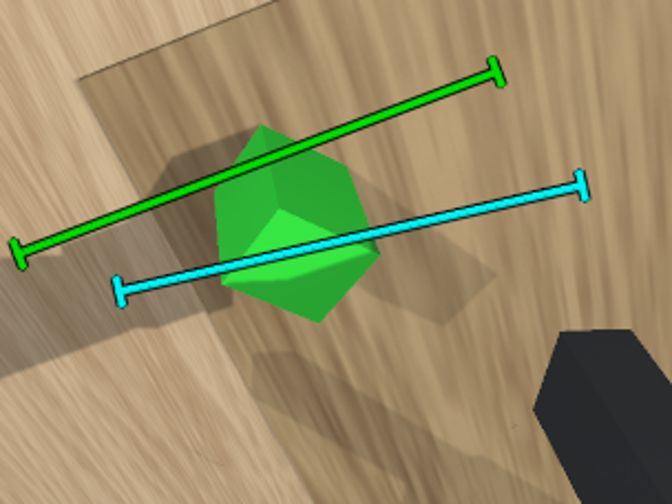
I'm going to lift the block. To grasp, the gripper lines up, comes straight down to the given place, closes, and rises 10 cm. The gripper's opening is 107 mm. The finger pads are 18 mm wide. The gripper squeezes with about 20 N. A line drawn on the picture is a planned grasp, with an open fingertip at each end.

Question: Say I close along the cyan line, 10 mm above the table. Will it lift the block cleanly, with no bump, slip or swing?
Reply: No
